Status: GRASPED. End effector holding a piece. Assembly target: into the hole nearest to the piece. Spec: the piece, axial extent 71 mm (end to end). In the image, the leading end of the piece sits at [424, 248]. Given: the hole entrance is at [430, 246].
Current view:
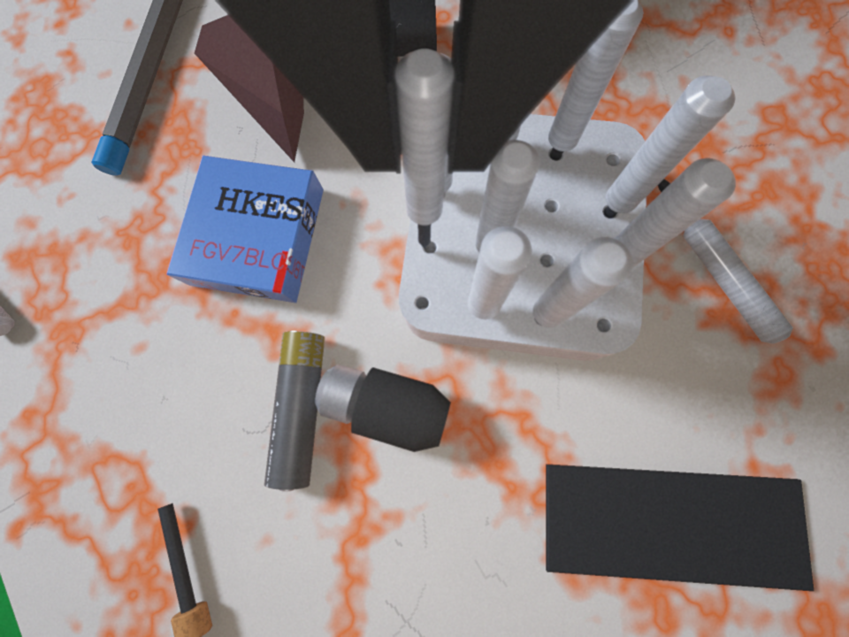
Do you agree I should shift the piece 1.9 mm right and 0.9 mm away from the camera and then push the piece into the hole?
No. Tilt the piece's tail end 3° left and 3° towards the camera, pivoting on its tip. Then make that move, and slide it straight in.
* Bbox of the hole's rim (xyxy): [423, 240, 436, 253]
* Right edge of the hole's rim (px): [436, 246]
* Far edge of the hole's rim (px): [429, 240]
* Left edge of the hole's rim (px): [423, 247]
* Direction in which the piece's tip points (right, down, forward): [0.00, 0.26, 0.97]
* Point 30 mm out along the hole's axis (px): [426, 204]
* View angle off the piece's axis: 24°
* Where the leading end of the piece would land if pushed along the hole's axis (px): [424, 249]
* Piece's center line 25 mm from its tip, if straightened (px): [420, 213]
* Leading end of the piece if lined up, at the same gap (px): [430, 244]
